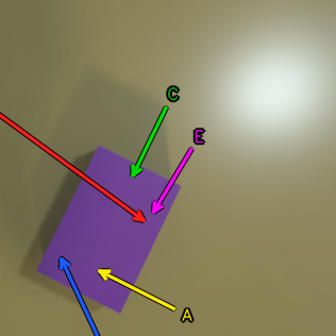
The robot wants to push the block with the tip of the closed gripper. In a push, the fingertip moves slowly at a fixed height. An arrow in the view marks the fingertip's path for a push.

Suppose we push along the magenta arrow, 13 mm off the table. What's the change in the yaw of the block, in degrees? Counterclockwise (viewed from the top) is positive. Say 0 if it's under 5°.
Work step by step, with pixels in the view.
The push goes from (191, 149) to (153, 211).
In the view, it goes mostly down.
The center of mass is at (108, 224).
The push's line passes right of the center of mass.
Pushing down, right of the center of mass, turns it clockwise.
Answer: -15
